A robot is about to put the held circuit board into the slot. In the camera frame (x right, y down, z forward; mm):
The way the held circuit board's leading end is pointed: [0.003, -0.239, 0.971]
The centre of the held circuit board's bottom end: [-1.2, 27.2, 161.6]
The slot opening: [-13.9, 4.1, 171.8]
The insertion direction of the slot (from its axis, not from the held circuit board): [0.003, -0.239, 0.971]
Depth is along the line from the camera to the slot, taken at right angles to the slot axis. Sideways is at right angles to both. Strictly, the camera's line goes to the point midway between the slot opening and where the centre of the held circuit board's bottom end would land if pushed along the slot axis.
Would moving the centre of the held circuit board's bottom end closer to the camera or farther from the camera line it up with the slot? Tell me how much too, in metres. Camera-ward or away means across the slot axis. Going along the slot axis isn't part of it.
Closer, 0.0179 m
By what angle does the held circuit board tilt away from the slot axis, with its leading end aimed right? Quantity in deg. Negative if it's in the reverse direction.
0.0
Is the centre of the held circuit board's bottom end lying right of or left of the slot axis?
Right
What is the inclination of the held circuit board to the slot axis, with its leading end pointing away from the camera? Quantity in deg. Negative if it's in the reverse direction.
0.0
